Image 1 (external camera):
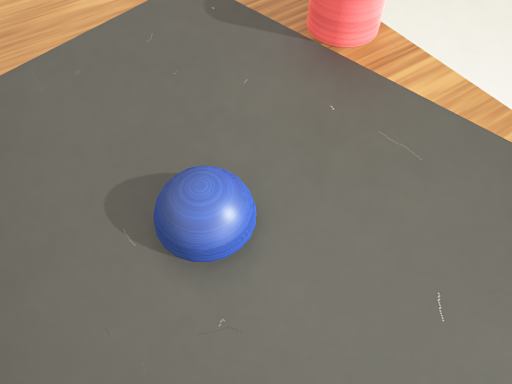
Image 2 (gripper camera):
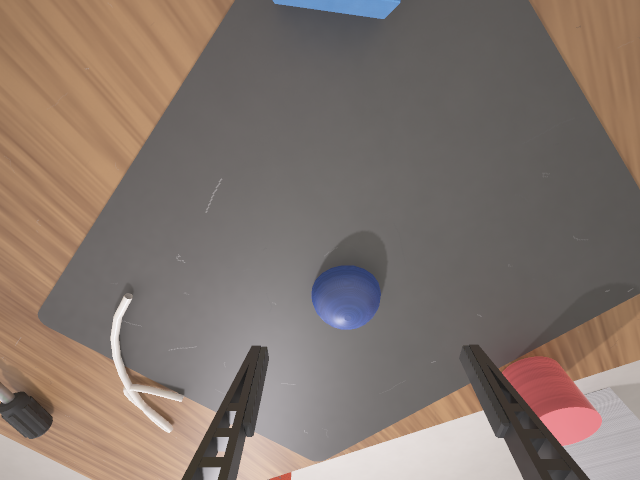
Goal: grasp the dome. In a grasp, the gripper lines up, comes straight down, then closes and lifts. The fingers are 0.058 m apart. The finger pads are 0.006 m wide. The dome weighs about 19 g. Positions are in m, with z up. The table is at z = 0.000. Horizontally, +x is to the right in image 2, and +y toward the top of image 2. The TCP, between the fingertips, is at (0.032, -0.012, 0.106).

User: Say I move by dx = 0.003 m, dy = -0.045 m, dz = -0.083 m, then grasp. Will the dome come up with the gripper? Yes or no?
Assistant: No

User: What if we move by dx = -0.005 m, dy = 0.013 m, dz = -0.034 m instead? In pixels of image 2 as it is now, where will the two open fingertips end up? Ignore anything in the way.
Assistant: (268, 256) and (420, 254)
